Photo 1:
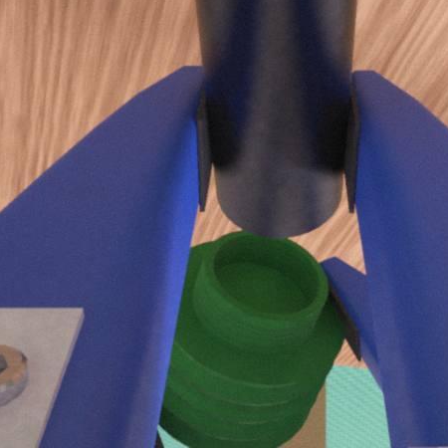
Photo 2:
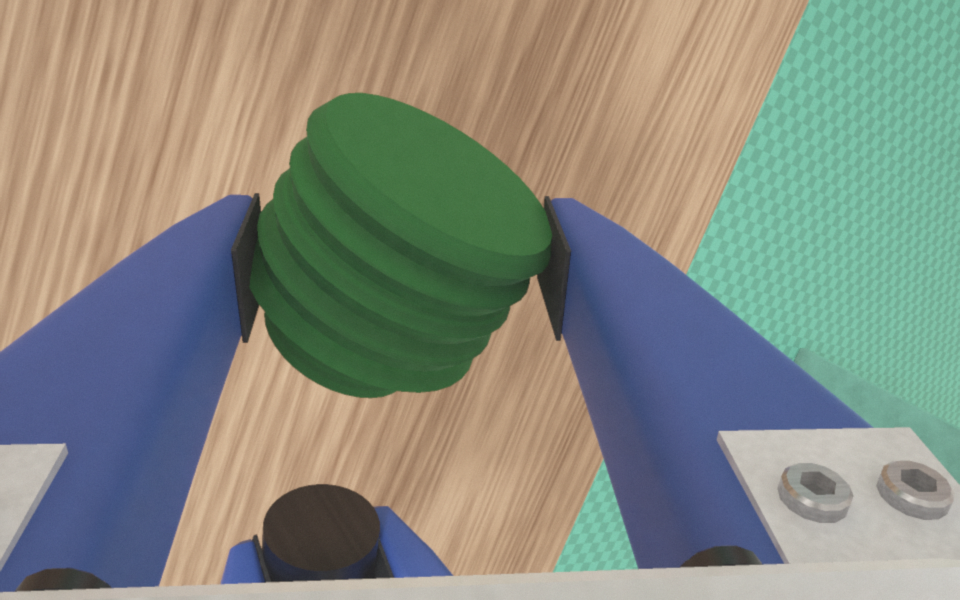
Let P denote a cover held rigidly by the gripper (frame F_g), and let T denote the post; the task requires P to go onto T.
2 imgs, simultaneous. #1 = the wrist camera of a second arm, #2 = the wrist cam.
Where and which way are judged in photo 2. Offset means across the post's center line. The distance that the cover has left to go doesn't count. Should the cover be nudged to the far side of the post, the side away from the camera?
No
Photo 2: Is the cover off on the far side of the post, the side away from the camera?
Yes
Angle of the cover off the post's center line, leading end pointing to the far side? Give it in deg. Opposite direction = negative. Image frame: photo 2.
5
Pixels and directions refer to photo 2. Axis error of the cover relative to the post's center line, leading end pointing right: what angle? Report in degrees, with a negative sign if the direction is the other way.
-21
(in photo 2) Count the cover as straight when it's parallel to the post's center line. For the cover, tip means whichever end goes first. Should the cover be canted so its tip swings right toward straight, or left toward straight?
Right
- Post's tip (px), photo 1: (279, 187)
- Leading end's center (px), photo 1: (267, 272)
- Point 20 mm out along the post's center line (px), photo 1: (281, 260)
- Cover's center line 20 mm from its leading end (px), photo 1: (240, 341)
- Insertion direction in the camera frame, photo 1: [0.05, -0.67, -0.74]
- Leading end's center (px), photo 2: (339, 339)
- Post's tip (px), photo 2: (322, 524)
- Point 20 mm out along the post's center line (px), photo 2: (331, 433)
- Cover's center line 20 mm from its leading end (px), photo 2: (399, 243)
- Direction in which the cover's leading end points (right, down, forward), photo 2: [-0.52, 0.72, 0.46]
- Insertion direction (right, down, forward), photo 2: [-0.17, 0.86, 0.49]
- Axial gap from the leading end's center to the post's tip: 33.4 mm
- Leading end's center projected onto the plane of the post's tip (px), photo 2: (324, 495)
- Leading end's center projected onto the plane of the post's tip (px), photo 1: (263, 156)
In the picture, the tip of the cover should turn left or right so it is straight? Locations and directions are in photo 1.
left
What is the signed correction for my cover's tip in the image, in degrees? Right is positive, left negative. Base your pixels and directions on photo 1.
-18°
